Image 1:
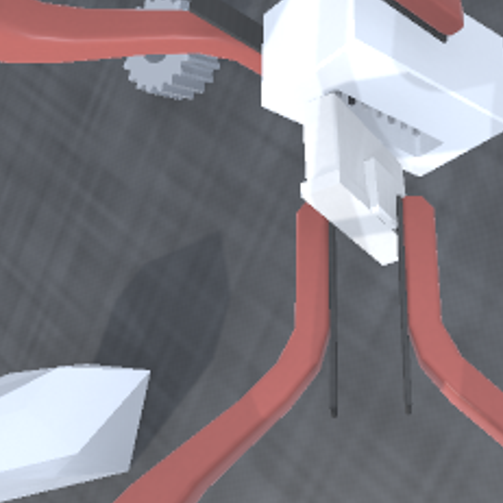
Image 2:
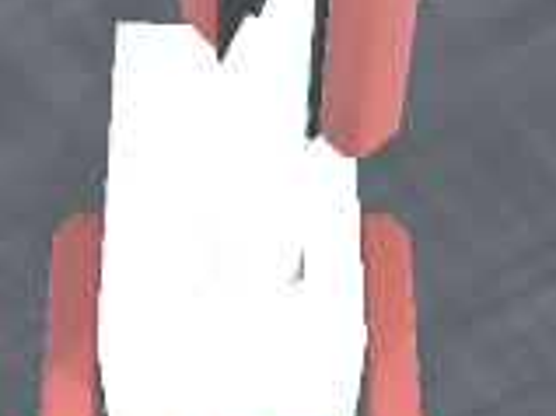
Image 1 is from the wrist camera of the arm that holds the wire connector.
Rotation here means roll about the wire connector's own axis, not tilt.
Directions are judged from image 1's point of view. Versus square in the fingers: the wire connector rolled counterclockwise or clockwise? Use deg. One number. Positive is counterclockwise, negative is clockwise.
27

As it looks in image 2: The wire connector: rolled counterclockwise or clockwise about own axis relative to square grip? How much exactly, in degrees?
27 degrees counterclockwise

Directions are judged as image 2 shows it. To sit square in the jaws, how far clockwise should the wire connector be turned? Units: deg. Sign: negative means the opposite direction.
27

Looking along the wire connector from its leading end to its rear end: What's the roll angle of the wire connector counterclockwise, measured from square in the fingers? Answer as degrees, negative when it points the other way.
-27
